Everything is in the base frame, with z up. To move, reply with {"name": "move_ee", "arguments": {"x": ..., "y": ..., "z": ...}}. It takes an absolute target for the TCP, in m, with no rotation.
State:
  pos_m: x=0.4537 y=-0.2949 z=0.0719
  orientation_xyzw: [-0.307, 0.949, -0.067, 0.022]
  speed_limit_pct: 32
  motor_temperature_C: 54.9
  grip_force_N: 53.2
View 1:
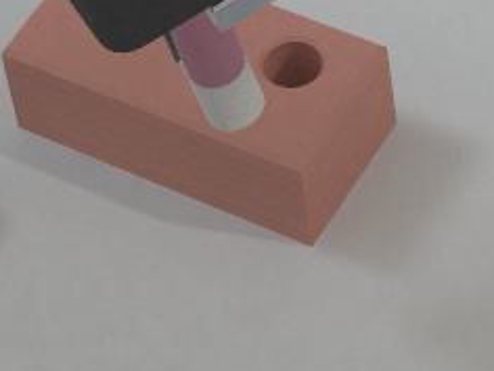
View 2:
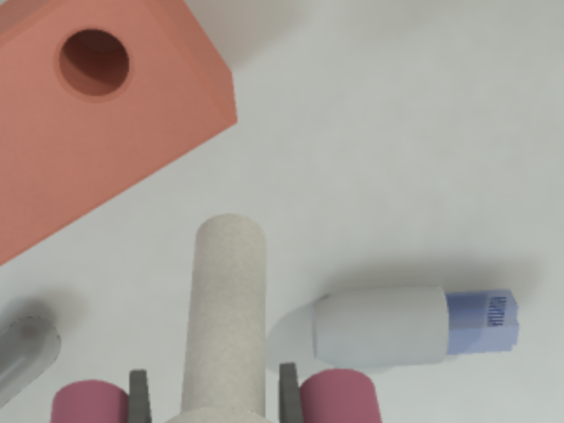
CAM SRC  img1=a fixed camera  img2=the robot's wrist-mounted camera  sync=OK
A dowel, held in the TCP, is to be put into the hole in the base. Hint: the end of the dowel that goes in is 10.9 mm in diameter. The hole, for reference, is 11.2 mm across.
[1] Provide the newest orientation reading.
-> [-0.307, 0.949, -0.067, 0.022]
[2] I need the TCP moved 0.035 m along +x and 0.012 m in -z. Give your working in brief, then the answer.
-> Now at x=0.4537 y=-0.2949 z=0.0719
Move by x=0.0350 y=0.0000 z=-0.0120
x: 0.4537 + 0.0350 = 0.4887
y: -0.2949 + 0.0000 = -0.2949
z: 0.0719 - 0.0120 = 0.0599
Answer: {"name": "move_ee", "arguments": {"x": 0.4887, "y": -0.2949, "z": 0.0599}}
